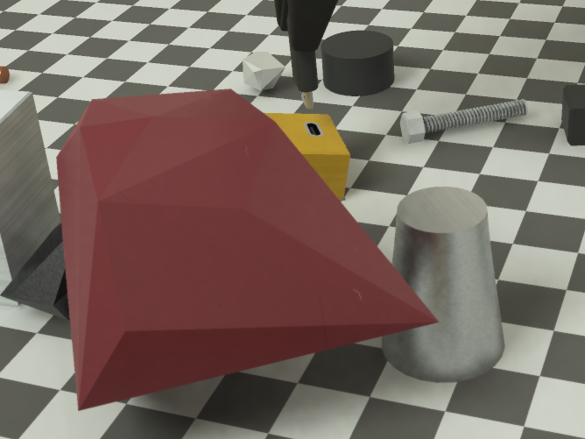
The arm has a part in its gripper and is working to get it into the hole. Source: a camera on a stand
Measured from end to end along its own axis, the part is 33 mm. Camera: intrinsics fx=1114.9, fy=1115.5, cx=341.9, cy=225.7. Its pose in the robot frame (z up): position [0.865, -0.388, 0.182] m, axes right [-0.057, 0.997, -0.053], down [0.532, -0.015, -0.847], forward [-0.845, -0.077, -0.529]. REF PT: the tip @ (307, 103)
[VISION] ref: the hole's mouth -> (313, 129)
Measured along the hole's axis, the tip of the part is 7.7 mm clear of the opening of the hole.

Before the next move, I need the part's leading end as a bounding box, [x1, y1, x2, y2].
[301, 97, 313, 109]

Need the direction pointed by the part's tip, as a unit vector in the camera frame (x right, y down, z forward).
[0.07, 0.82, 0.56]

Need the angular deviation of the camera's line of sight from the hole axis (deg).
66 deg

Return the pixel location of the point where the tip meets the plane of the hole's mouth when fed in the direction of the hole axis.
(304, 125)

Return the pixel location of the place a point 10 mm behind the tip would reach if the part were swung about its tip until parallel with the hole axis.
(311, 74)

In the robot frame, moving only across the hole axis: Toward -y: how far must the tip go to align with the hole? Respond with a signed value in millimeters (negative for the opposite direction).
-3

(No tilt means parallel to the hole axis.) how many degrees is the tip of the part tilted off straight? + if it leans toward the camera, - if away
-5°

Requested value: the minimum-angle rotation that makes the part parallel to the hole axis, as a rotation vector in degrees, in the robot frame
[-11, -6, 0]

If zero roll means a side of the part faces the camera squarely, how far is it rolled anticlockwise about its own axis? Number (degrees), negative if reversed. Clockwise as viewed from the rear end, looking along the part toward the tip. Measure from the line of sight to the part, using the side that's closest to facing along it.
11

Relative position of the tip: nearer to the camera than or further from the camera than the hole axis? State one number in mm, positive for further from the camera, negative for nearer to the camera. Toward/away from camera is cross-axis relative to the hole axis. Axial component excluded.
2

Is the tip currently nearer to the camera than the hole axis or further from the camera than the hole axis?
further

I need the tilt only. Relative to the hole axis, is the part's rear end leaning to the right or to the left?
left

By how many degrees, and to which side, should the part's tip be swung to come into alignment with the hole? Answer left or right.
11 degrees, left

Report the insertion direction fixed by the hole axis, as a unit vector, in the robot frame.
[0.05, -0.18, -0.98]

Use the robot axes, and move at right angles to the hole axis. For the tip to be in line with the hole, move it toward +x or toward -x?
+x

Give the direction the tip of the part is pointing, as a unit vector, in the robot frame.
[-0.04, 0.02, -1.00]
